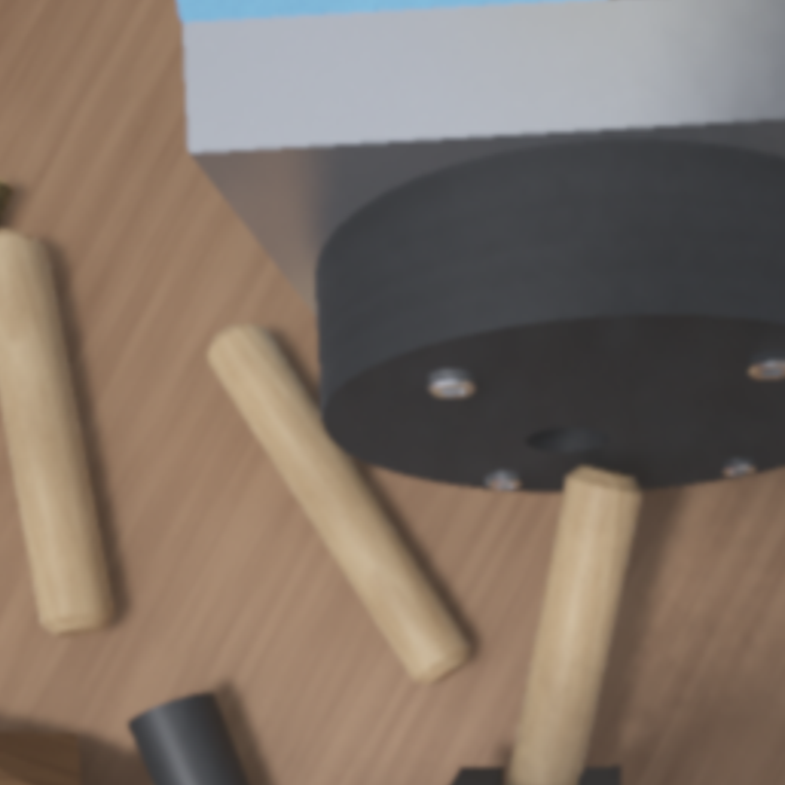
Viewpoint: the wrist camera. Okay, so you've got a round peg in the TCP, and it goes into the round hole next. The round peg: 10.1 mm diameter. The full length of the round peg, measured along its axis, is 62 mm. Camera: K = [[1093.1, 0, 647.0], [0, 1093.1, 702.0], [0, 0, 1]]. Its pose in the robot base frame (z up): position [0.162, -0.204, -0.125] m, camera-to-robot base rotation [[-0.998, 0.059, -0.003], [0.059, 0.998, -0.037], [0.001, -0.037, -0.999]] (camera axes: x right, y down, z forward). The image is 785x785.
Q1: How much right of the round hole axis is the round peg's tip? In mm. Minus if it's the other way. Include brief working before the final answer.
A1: Tip at (607, 470), round hole at (567, 440)
Gap along the axis ≈ 1.5 mm
Pushed straight in, it lands at (607, 459)
Its miss has a component of 38.2 px right
Scale that way ≈ 7.97 px/mm
Offset = 38.2 / 7.97 = 4.8 mm
So: 4.8

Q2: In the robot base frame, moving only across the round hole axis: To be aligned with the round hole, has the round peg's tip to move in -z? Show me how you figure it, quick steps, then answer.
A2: Move right ≈ -4.8 mm, along [-1.00, 0.00, -0.04]
Move away from the camera ≈ -9.8 mm, along [0.04, 0.00, -1.00]
z: -4.8 × -0.04 + -9.8 × -1.0 = 10.0 mm
So: no

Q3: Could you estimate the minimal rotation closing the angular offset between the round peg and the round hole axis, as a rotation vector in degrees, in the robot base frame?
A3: [19, 0, 16]

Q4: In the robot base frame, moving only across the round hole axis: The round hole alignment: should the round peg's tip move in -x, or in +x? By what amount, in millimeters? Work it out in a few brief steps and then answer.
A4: Move right ≈ -4.8 mm, along [-1.00, 0.00, -0.04]
Move away from the camera ≈ -9.8 mm, along [0.04, 0.00, -1.00]
x: -4.8 × -1.0 + -9.8 × 0.04 = 4.4 mm
So: 4.4 mm +x

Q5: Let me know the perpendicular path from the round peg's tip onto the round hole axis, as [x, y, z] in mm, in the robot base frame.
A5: [4.4, 0.0, 10.0]

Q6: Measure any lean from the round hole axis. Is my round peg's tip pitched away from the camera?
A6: No.

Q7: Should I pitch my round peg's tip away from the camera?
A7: Yes.

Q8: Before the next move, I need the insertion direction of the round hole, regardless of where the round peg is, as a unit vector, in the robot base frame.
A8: [0.00, -1.00, 0.00]

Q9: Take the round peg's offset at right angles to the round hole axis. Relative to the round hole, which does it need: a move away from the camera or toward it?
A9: toward

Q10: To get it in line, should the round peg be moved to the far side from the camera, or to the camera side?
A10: To the camera side, 9.8 mm.

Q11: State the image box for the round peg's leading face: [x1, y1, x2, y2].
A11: [582, 465, 632, 476]

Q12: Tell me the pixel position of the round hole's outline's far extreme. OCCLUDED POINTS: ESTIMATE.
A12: (569, 451)

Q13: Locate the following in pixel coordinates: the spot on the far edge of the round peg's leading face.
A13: (609, 469)

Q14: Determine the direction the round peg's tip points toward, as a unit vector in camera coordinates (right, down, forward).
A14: [0.21, -0.94, -0.28]

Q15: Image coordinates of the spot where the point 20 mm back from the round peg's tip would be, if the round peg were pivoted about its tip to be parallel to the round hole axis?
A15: (616, 623)
